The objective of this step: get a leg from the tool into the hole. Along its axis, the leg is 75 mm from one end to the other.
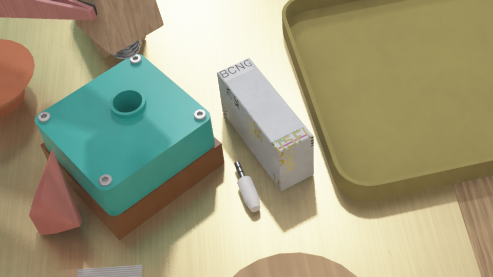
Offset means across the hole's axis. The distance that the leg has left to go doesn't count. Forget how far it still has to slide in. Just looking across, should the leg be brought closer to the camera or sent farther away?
closer
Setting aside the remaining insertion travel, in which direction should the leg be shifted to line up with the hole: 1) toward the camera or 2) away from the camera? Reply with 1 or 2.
1
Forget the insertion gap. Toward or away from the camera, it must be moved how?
Toward the camera
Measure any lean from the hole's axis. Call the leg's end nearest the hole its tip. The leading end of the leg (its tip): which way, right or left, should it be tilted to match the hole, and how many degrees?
Right, 2°
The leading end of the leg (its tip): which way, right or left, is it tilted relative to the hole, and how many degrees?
Left, 2°
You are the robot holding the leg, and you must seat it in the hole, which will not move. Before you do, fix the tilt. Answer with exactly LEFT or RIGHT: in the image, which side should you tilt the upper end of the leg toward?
LEFT
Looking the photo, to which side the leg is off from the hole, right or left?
Right
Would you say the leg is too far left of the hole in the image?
No
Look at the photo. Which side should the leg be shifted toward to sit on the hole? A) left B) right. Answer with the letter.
A
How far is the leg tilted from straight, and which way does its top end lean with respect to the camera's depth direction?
2 degrees, top end away from the camera
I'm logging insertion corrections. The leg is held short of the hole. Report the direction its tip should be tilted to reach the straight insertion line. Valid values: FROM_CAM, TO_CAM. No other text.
FROM_CAM
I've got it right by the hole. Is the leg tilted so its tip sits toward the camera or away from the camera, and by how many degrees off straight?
Tip toward the camera, 2°
